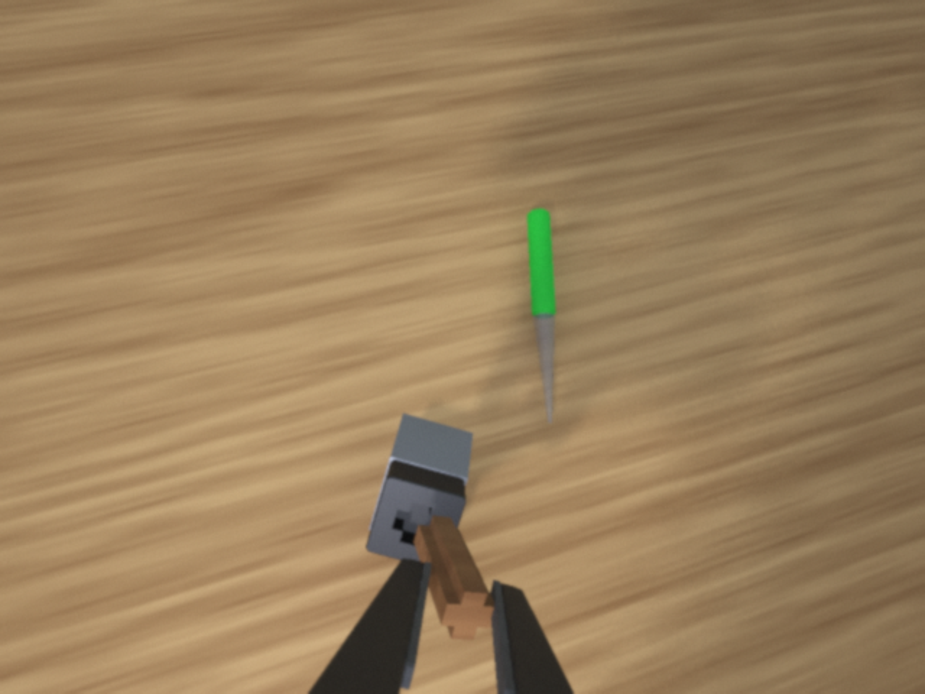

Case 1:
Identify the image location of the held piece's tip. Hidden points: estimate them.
[436, 535]
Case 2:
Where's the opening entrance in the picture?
[415, 524]
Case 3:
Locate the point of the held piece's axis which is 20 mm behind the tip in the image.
[454, 580]
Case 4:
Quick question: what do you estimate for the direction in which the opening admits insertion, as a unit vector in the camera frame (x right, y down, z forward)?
[-0.02, -0.15, 0.99]
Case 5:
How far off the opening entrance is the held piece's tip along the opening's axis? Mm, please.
2.5 mm
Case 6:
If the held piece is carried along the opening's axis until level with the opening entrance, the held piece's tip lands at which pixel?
[436, 531]
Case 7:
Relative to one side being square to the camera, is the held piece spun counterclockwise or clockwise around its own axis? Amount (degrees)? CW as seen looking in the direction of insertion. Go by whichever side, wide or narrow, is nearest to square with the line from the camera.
34° clockwise
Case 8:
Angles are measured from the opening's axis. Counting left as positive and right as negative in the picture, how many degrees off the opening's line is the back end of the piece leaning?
-14°
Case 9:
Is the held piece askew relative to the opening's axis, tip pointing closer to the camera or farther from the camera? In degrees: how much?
3° closer
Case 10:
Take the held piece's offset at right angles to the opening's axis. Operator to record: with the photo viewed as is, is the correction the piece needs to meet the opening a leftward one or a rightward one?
Leftward
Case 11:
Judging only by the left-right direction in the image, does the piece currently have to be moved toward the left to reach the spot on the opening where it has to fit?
Yes
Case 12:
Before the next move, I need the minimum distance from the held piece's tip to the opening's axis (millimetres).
6.1
